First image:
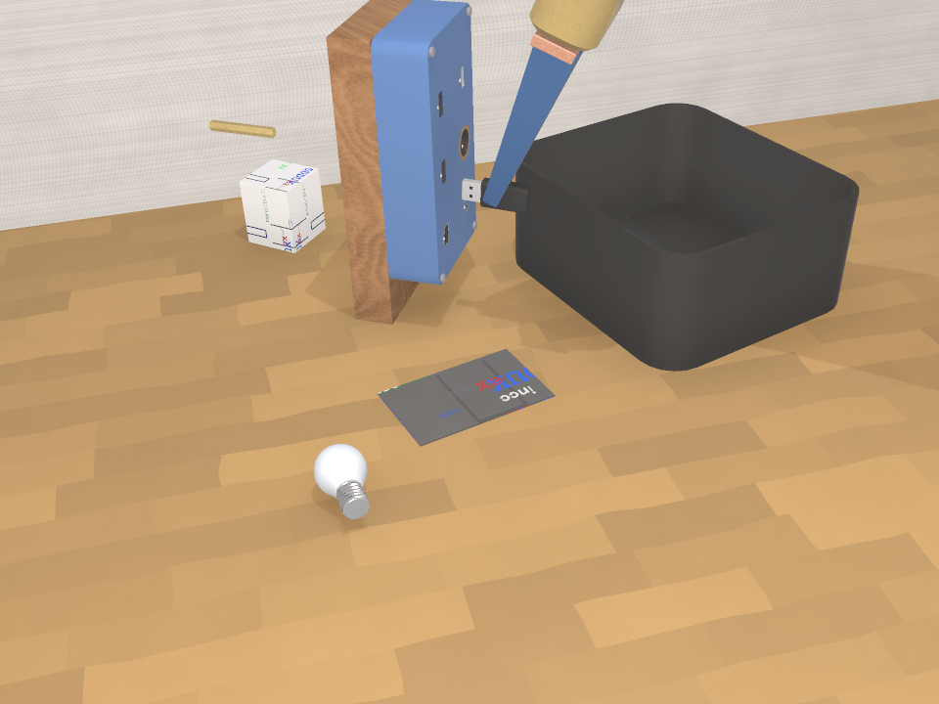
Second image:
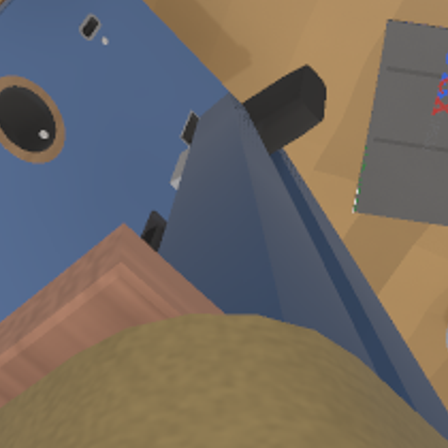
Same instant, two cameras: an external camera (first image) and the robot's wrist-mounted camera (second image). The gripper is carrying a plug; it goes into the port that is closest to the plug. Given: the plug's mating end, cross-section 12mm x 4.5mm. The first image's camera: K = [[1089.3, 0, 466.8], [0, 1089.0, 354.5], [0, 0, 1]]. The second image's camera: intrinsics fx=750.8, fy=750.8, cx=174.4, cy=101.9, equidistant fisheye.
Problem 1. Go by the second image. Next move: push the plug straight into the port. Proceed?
No. Swing the plug's tail end 2.5° to the near side, pivoting on its leading end. Move the plug 10.1 mm toward the bottom of the picture and 8.6 mm to the near side. Then push it straight in.

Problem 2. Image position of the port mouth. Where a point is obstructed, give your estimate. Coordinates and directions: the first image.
(443, 171)

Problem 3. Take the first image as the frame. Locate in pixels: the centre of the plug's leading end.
(462, 188)

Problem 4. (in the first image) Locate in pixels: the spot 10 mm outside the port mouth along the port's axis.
(460, 173)

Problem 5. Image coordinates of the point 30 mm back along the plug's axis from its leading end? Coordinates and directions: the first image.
(512, 196)

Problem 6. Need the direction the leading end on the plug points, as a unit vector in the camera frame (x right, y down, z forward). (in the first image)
[-0.96, -0.19, 0.23]

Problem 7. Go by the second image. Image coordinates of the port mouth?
(153, 237)

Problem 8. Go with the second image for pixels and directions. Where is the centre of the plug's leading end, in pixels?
(181, 173)

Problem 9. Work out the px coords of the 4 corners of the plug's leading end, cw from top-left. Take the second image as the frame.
(180, 152), (192, 164), (181, 196), (168, 183)

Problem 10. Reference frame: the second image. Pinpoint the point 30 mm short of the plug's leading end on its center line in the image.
(278, 114)

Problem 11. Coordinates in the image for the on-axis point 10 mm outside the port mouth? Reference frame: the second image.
(183, 221)

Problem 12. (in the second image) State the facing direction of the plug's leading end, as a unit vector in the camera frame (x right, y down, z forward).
[-0.70, 0.48, 0.52]

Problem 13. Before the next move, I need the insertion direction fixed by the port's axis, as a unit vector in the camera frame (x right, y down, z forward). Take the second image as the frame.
[-0.69, 0.46, 0.56]

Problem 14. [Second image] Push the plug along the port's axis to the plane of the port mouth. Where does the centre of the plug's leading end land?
(153, 189)

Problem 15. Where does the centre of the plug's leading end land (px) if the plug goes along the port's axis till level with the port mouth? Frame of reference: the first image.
(447, 187)
